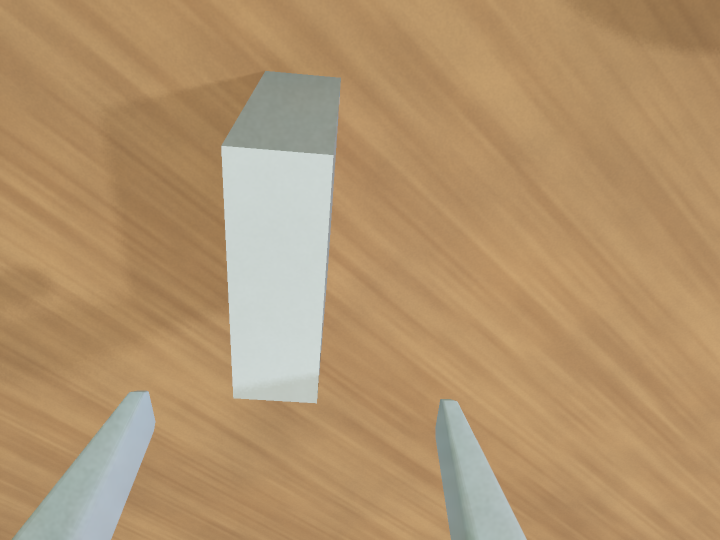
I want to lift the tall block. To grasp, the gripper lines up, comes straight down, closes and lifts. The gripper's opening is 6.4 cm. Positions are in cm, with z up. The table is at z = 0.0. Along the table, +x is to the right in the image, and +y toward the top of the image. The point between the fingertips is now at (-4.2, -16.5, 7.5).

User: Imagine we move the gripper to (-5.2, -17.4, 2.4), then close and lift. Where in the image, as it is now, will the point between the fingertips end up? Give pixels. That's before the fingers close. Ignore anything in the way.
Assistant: (282, 310)

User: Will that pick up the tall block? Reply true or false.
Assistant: true

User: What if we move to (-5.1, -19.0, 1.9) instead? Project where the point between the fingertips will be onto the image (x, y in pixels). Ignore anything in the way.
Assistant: (289, 338)

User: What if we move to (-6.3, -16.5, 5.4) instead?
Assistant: (223, 350)

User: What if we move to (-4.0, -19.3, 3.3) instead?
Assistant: (319, 374)
